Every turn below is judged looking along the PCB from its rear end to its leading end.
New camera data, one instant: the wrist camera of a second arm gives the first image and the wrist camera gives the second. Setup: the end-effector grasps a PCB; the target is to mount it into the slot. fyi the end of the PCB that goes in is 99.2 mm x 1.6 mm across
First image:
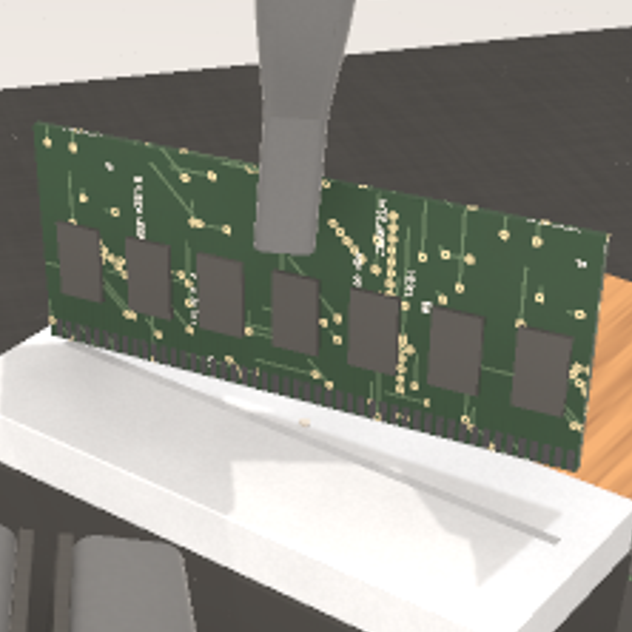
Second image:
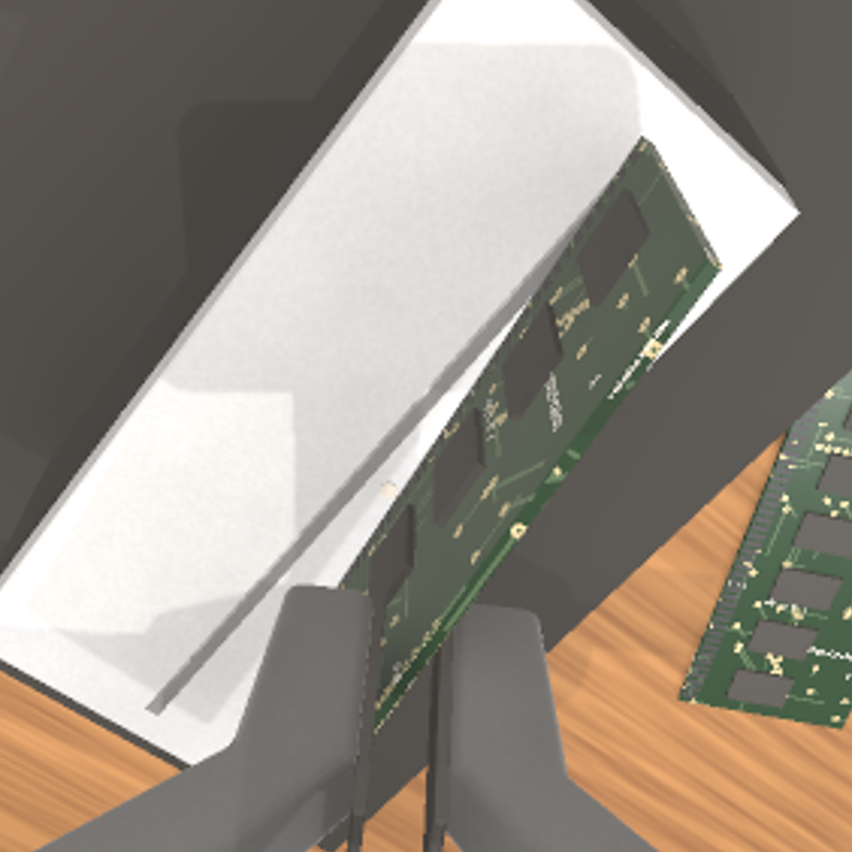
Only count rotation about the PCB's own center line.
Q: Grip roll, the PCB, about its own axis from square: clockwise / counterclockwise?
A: Clockwise
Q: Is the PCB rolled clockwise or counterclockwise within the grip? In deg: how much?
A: 25° clockwise
